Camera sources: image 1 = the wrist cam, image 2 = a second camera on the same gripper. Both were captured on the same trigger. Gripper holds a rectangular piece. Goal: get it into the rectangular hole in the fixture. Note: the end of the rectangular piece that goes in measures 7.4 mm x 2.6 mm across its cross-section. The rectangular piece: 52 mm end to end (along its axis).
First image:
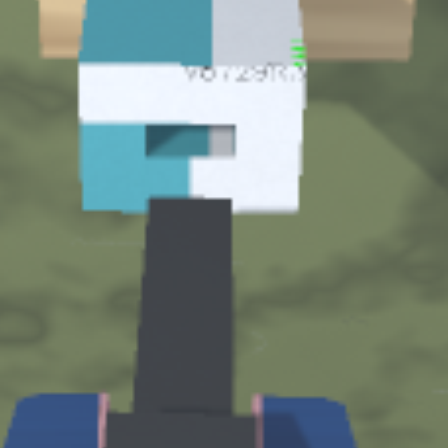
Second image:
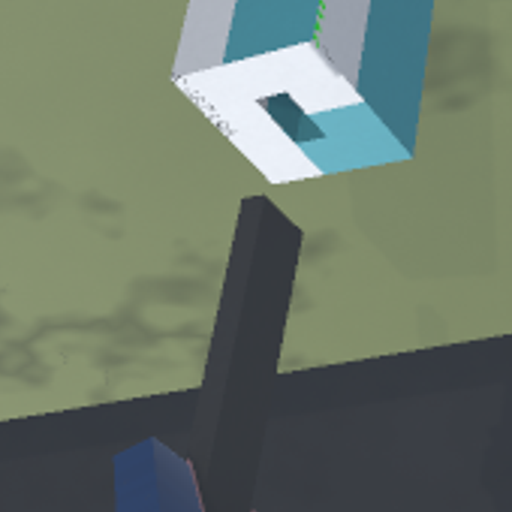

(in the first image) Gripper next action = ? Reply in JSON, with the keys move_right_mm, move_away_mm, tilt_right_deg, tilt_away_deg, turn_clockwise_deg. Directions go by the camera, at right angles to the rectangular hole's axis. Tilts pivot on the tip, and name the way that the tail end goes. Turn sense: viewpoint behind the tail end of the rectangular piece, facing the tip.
{"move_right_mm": 0.0, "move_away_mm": 0.0, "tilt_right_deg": 1, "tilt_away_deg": 2, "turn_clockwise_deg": 0}

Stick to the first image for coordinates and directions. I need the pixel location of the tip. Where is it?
(190, 208)

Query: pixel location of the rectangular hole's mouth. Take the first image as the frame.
(190, 140)

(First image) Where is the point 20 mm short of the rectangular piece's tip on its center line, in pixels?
(185, 337)

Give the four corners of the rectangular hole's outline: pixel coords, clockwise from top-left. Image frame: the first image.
(146, 123), (236, 124), (234, 157), (146, 156)

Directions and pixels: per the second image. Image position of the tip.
(273, 213)

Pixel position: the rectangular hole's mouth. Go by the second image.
(291, 118)

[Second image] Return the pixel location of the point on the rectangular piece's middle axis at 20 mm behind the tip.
(236, 391)

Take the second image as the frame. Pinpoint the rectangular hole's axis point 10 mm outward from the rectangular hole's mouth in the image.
(276, 196)

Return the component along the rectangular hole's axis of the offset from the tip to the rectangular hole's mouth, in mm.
12.0

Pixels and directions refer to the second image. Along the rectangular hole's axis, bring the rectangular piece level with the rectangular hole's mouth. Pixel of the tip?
(291, 118)

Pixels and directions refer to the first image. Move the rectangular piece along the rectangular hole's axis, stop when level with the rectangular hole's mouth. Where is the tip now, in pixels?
(190, 140)
